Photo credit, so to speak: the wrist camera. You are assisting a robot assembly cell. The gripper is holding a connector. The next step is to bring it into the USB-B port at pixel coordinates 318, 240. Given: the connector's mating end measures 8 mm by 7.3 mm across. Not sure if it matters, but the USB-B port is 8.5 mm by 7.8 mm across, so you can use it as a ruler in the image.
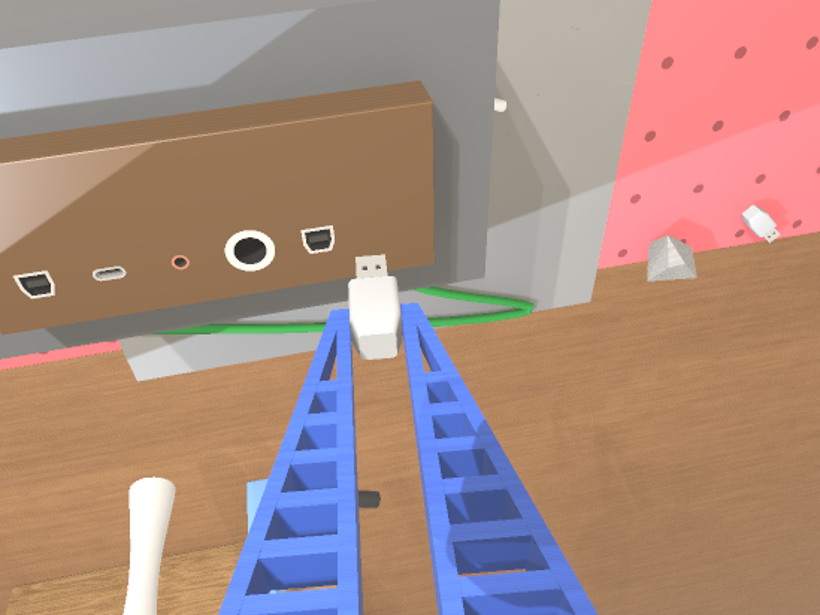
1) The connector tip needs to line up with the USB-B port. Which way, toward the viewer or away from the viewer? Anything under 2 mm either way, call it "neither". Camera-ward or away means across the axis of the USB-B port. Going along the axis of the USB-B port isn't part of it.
Away
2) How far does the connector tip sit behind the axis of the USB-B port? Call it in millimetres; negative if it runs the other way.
-16.3
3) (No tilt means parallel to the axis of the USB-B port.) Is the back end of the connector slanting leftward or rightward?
It slants leftward.
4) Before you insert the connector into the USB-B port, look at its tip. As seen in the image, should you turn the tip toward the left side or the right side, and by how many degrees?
The left side, 6.6 degrees
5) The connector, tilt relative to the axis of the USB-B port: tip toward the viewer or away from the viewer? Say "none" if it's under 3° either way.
none
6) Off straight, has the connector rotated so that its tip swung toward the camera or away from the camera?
Away from the camera
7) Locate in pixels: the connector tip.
(371, 266)
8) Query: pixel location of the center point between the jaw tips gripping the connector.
(375, 313)
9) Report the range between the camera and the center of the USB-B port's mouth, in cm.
21.7 cm
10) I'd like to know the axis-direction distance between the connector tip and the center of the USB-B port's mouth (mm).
41.6 mm
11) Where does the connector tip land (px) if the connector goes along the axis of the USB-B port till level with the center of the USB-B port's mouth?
(349, 189)
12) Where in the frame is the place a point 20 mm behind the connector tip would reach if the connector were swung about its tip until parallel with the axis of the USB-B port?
(384, 313)
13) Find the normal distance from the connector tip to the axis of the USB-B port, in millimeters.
21.3 mm
